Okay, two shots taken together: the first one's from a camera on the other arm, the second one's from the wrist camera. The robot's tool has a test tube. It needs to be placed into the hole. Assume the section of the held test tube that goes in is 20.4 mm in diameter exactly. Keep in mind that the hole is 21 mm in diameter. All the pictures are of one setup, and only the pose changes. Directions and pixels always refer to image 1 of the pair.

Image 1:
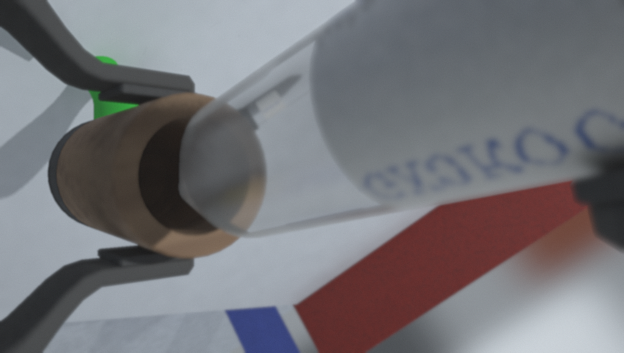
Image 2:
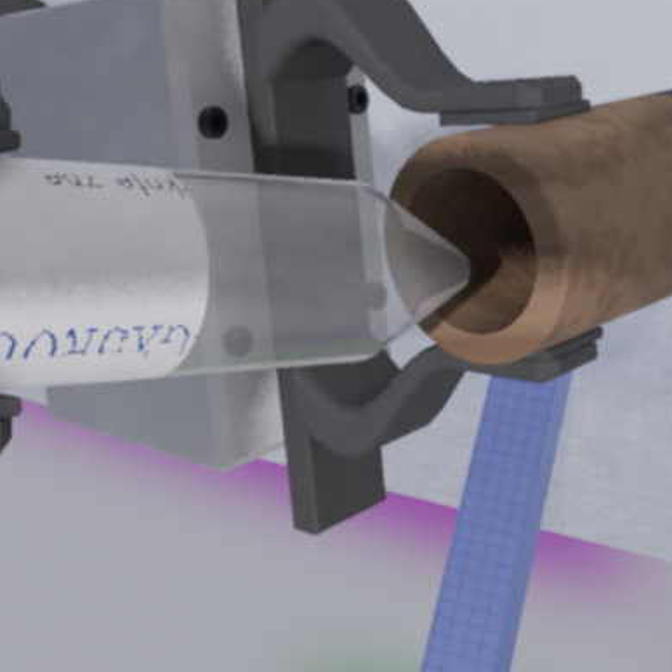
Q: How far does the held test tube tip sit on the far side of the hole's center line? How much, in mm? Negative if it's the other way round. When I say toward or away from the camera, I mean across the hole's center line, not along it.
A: -1.2
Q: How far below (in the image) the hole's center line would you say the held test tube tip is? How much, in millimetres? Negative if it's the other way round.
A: 2.3
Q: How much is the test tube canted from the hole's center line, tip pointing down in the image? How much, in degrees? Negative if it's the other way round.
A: 12
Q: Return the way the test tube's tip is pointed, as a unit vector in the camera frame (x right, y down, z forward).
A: [-0.62, 0.20, 0.76]

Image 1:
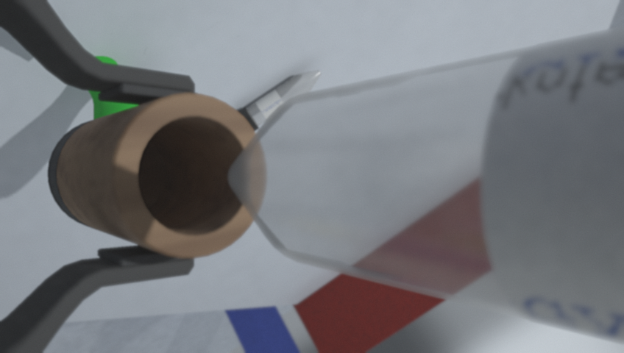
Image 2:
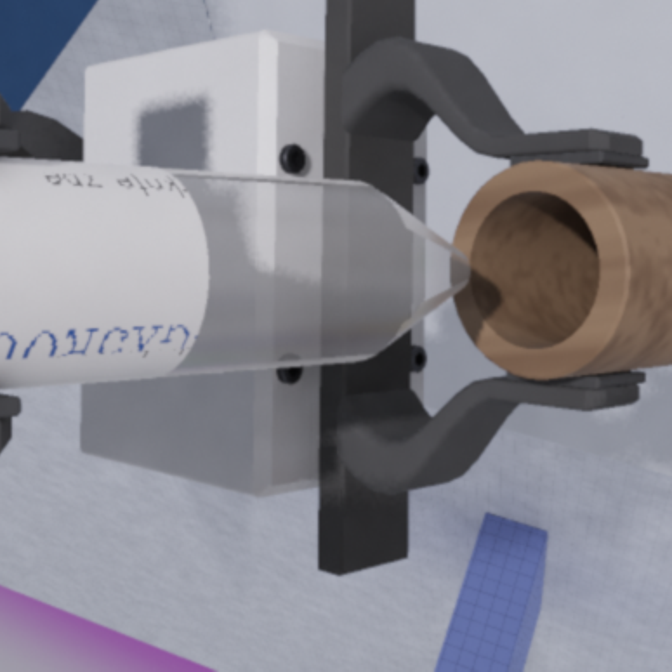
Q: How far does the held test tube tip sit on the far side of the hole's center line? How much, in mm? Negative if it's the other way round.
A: 0.0
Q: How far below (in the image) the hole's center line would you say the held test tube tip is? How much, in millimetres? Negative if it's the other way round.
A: 0.0
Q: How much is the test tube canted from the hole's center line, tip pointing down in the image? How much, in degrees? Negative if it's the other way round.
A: 0
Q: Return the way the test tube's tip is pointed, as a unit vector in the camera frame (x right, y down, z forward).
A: [-0.62, -0.01, 0.78]

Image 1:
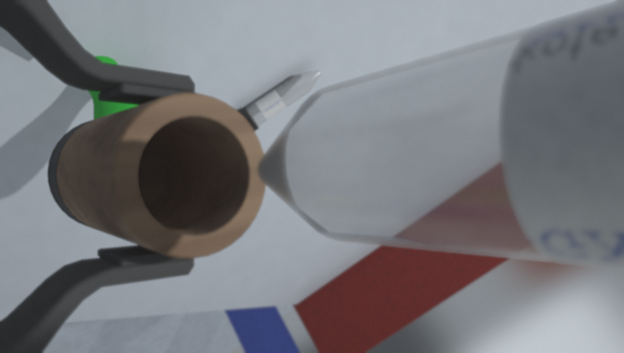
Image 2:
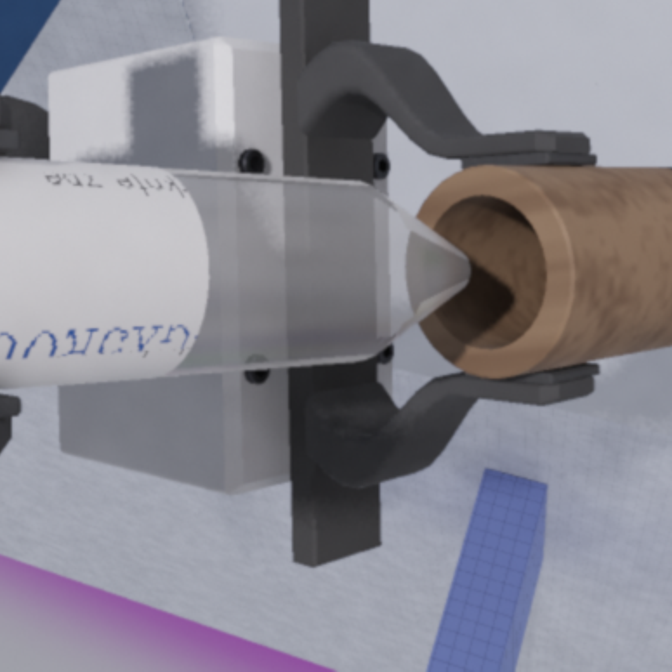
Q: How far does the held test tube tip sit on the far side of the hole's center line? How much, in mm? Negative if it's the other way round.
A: 6.4
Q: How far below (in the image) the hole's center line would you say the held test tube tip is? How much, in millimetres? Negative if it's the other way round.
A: -1.1
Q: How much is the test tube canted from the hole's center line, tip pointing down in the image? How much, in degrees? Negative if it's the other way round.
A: 3
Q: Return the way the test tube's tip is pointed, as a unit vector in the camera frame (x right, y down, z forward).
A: [-0.62, 0.04, 0.78]
